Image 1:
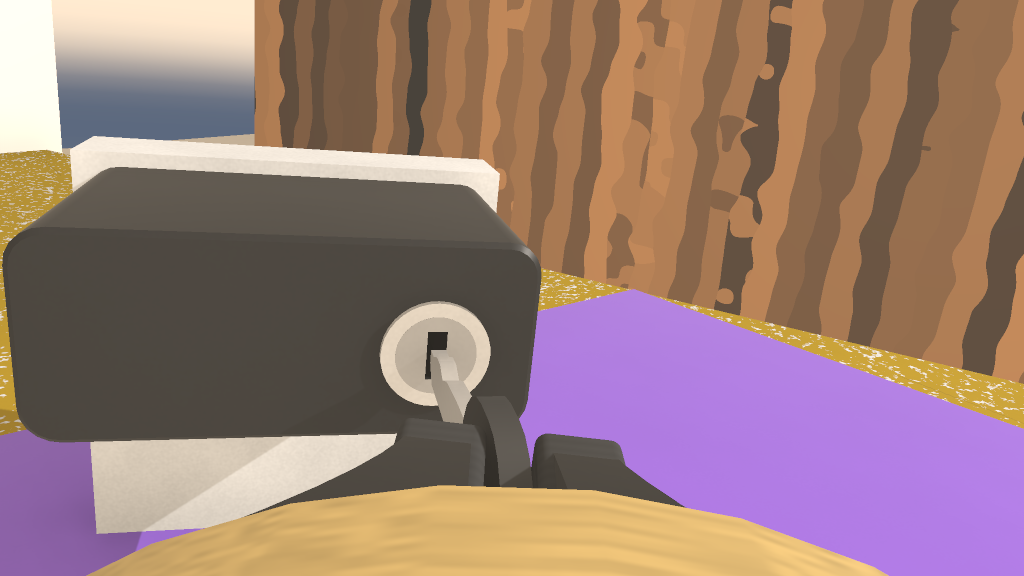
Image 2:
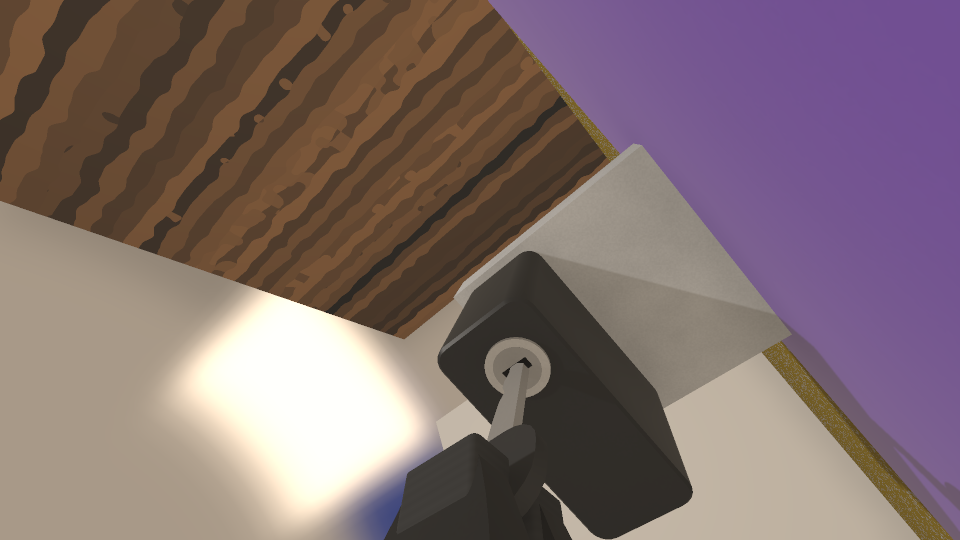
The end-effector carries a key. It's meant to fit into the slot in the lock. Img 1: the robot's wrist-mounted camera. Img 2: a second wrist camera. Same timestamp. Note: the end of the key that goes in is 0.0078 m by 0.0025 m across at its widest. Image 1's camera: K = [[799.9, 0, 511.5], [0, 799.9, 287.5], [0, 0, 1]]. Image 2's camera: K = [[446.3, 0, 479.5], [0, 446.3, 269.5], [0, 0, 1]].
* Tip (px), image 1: [438, 356]
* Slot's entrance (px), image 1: [436, 355]
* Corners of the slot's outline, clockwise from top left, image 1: [428, 332], [447, 332], [444, 379], [424, 379]
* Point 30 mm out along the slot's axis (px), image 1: [469, 444]
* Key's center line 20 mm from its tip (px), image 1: [458, 410]
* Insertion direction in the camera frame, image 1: [-0.23, -0.32, 0.92]
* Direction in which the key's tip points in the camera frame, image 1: [-0.23, -0.32, 0.92]
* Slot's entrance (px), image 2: [517, 369]
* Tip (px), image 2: [516, 368]
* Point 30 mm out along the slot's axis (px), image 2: [504, 438]
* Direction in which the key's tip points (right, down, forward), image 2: [0.17, -0.29, 0.94]
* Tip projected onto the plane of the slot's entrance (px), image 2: [516, 368]
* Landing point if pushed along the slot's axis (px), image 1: [438, 355]
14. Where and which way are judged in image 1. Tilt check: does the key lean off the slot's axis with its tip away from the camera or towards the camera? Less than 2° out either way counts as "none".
none
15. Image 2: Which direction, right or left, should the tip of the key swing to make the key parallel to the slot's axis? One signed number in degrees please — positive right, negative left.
0
